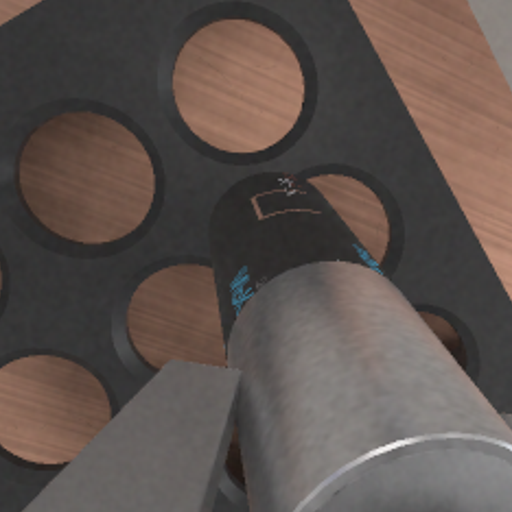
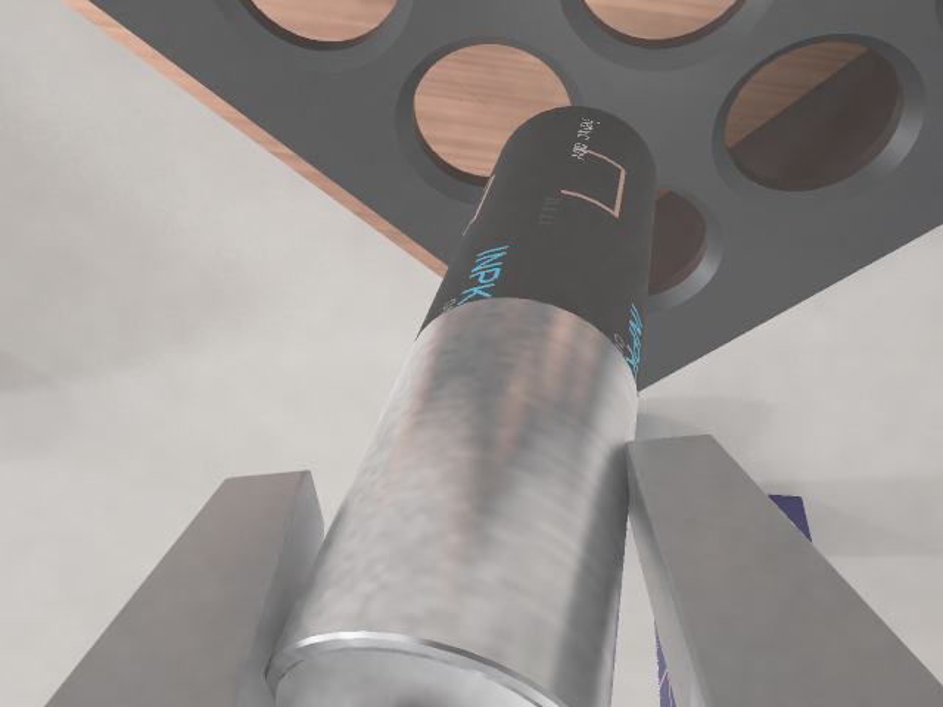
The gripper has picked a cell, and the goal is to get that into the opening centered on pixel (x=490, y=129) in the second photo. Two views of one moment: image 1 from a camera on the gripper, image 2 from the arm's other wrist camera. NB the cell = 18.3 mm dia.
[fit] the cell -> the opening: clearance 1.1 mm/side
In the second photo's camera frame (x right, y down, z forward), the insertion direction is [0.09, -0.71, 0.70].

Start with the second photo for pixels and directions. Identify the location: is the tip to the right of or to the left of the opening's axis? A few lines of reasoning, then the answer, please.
Tip at (575, 182), opening at (490, 129)
Gap along the axis ≈ 11.5 mm
Pushed straight in, it lands at (575, 129)
Its miss has a component of 85.0 px to the right
Scale that way ≈ 8.03 px/mm
Offset = 85.0 / 8.03 = 10.6 mm
Answer: Right
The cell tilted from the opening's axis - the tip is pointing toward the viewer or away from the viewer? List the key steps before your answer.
Tip at (575, 182)
50 mm back along its center line: (485, 520)
If it were straight, that would be at (575, 590)
The difference has a component of 50.1 px toward the viewer
At about 7.4 px/mm, that's 50.1 / 7.4 = 6.8 mm
Its back end leans asin(6.8 / 50) = 8° that way, so its tip points away from the viewer
Answer: Away
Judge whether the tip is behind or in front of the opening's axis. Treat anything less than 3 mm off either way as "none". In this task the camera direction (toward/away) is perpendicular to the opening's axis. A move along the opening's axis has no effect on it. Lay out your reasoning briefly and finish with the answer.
Tip at (575, 182), opening at (490, 129)
Gap along the axis ≈ 11.5 mm
Pushed straight in, it lands at (575, 129)
Its miss has a component of 4.7 px toward the viewer
Scale that way ≈ 7.11 px/mm
Offset = 4.7 / 7.11 = 0.7 mm
Answer: none
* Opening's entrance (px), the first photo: (333, 237)
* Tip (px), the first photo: (272, 233)
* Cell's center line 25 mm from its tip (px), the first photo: (302, 301)
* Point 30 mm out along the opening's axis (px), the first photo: (365, 273)
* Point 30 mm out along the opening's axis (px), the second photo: (467, 289)
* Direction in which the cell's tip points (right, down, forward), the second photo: [0.22, -0.60, 0.77]
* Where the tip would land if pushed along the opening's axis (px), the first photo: (269, 223)
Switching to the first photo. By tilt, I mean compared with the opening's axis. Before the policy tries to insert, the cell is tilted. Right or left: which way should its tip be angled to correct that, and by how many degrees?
Right, 5 degrees
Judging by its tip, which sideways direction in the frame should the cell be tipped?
Right
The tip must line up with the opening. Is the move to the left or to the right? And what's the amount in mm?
Right, 10.3 mm
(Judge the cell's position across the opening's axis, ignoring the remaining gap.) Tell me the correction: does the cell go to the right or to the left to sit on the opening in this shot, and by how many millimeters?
To the right, 10.3 millimeters
